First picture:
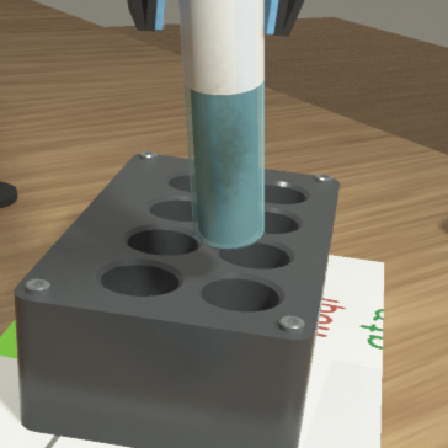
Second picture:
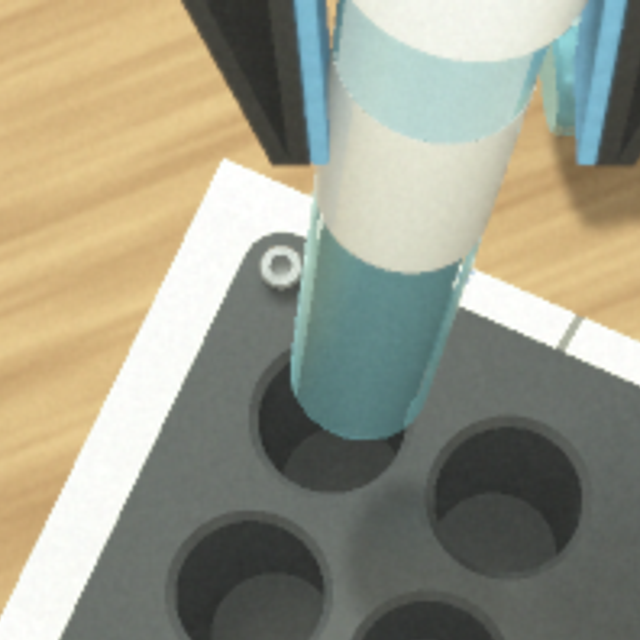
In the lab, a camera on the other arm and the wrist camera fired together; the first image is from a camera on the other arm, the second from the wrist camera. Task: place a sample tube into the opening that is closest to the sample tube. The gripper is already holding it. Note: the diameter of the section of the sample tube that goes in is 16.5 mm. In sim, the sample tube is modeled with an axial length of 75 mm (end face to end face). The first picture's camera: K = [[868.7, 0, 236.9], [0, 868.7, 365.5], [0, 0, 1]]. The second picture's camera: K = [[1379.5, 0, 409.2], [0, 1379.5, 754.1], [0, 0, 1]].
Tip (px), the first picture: x=228, y=233
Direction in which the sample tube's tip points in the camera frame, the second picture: [-0.15, 0.21, 0.97]
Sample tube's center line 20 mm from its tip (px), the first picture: x=226, y=153

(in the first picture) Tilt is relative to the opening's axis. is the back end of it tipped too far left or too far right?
left

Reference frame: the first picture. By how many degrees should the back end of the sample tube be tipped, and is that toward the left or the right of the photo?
6°, toward the right.
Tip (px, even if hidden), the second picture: x=359, y=378
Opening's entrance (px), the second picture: x=331, y=418
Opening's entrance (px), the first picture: x=240, y=291
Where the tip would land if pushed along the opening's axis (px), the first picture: x=223, y=291

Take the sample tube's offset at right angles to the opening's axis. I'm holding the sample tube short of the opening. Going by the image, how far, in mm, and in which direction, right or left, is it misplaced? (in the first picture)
4.1 mm, left

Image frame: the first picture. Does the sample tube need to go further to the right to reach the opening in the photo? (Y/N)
Y
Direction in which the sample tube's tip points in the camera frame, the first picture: [0.02, 0.77, 0.64]
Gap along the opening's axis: 15.2 mm
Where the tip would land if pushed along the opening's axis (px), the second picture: x=364, y=420

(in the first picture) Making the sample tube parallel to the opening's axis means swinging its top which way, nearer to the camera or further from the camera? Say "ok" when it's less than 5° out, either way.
Further

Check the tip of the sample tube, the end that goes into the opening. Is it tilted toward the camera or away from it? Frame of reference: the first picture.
Away from it
